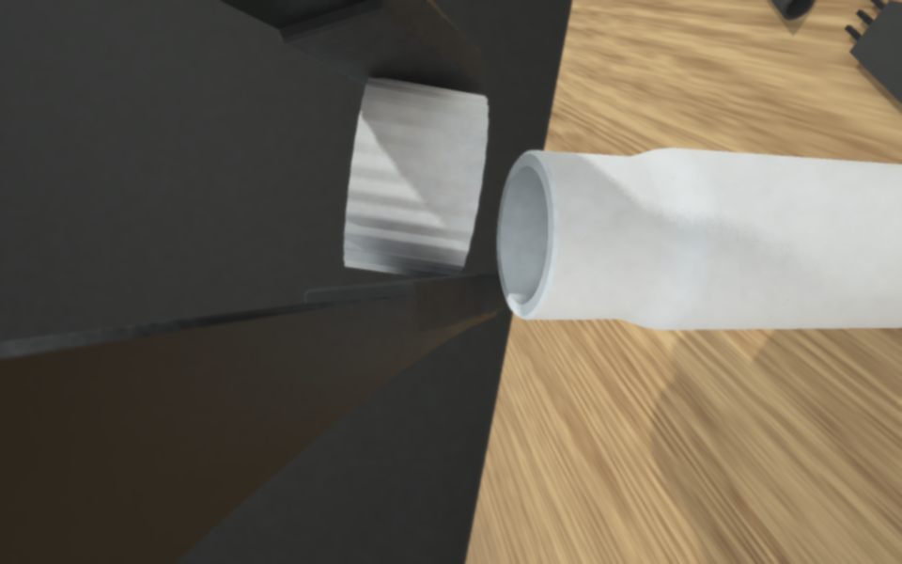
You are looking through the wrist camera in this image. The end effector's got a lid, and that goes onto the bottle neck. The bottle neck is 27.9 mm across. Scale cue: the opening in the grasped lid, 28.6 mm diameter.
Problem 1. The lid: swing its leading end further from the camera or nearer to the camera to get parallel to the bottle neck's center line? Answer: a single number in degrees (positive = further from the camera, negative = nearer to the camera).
+8
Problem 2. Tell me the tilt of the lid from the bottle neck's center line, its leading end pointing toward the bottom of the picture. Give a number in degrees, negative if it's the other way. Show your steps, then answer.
Leading end at (467, 191)
20 mm back along its center line: (358, 173)
If it were straight, that would be at (357, 185)
The difference has a component of 12.9 px toward the top of the picture
At about 5.7 px/mm, that's 12.9 / 5.7 = 2.3 mm
Its back end leans asin(2.3 / 20) = 7° that way, so its leading end points toward the bottom of the picture
Final answer: +7
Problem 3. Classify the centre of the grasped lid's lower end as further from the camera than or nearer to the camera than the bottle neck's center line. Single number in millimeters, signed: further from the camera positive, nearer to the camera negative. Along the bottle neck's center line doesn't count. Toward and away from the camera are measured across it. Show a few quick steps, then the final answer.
Leading end at (467, 191), bottle neck at (521, 235)
Gap along the axis ≈ 6.3 mm
Pushed straight on, it lands at (500, 192)
Its miss has a component of 23.0 px further from the camera
Scale that way ≈ 1.83 px/mm
Offset = 23.0 / 1.83 = 12.6 mm
Final answer: +12.6
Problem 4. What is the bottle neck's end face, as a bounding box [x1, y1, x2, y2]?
[497, 153, 553, 316]
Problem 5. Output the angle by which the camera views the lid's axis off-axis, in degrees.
83°
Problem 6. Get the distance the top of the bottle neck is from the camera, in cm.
9.6 cm
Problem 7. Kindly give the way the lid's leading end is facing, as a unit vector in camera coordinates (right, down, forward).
[0.98, 0.14, 0.11]
